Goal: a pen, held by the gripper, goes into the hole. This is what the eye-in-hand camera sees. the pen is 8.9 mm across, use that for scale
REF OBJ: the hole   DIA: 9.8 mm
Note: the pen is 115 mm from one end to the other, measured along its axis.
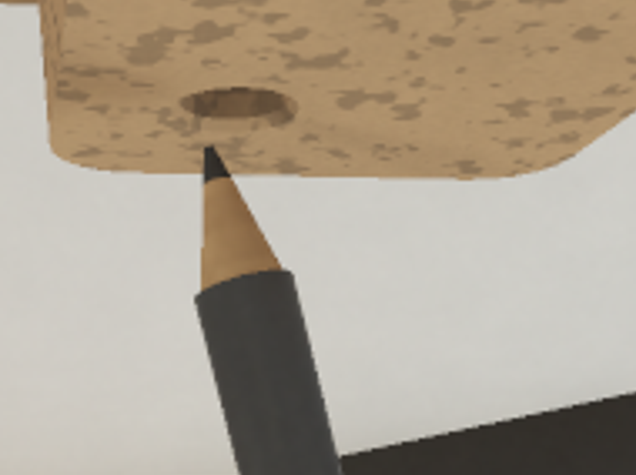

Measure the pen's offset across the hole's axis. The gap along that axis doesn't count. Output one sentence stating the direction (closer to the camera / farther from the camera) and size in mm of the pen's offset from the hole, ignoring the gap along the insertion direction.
The pen is 4.8 mm closer to the camera.

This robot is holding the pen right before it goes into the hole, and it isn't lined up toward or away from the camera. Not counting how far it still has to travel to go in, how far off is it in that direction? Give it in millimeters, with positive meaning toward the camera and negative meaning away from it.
+4.8 mm

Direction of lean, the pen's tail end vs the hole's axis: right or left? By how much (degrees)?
11° right

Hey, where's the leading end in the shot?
[208, 148]

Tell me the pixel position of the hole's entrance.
[234, 110]

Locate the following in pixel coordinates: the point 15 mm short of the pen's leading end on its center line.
[253, 326]

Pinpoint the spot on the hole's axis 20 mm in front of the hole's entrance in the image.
[247, 346]

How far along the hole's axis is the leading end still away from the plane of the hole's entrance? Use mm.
4.4 mm

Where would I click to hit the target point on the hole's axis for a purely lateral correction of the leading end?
[237, 164]

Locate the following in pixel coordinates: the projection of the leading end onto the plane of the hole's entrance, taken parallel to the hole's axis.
[205, 92]
